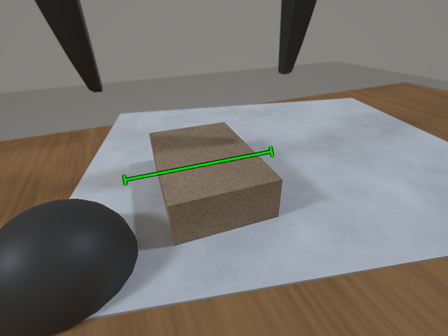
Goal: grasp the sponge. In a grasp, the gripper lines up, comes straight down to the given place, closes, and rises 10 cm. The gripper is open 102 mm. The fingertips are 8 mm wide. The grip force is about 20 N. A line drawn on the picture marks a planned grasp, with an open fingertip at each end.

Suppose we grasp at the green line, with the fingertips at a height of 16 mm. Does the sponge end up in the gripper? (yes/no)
yes
